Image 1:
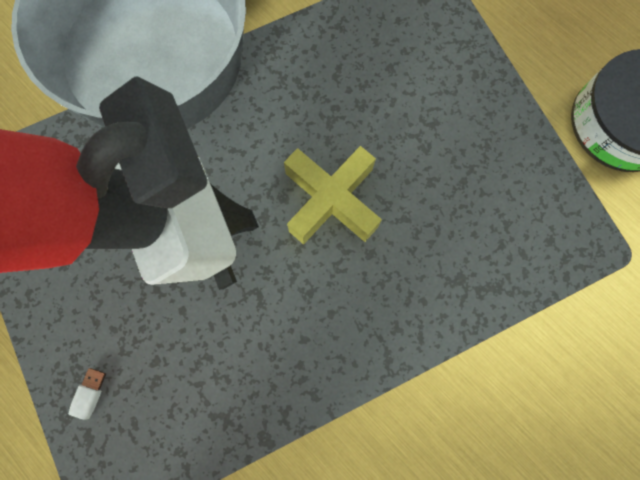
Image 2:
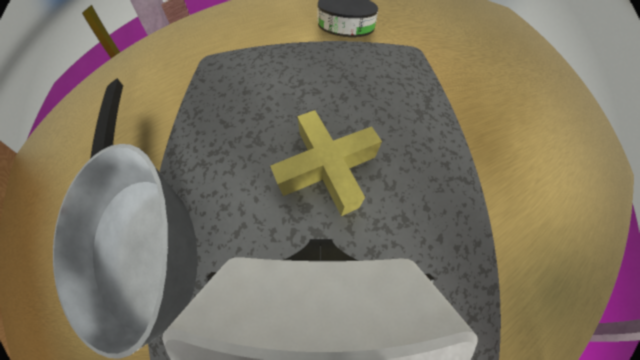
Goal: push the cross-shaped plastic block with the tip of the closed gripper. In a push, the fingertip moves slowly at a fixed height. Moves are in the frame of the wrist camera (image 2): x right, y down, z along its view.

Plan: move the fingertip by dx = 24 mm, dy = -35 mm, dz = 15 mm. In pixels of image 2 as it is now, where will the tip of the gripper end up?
(355, 188)

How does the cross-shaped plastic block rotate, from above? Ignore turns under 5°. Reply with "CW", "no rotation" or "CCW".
CCW
